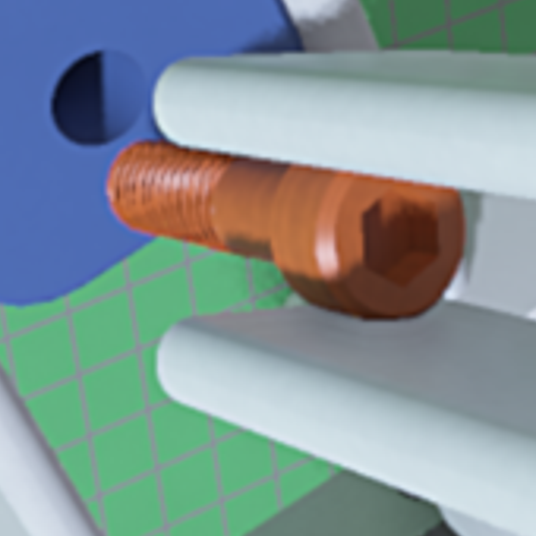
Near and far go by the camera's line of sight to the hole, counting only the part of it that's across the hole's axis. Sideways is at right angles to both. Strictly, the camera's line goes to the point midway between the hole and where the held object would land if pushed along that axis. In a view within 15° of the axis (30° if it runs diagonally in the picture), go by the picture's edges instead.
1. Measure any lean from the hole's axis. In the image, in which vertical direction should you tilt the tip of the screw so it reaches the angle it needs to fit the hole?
Up

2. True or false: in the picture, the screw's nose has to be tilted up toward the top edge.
True

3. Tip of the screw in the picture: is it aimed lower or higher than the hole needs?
lower

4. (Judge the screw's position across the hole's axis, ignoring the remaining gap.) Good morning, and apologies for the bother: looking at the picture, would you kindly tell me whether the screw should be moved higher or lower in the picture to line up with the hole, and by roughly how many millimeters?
Higher, by 2.1 mm

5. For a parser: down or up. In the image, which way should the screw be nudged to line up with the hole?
up

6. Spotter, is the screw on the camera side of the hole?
No

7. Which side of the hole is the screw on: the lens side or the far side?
the far side
